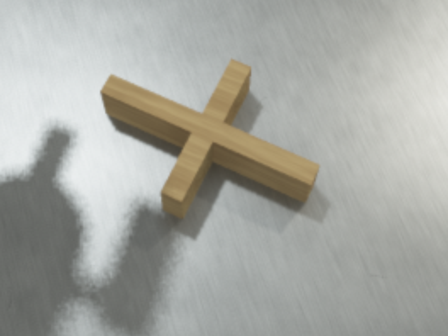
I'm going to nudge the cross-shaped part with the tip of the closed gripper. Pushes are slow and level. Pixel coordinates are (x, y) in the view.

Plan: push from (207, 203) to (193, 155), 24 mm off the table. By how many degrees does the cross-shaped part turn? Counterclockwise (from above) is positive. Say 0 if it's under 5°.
-15

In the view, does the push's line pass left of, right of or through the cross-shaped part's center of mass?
Left of it
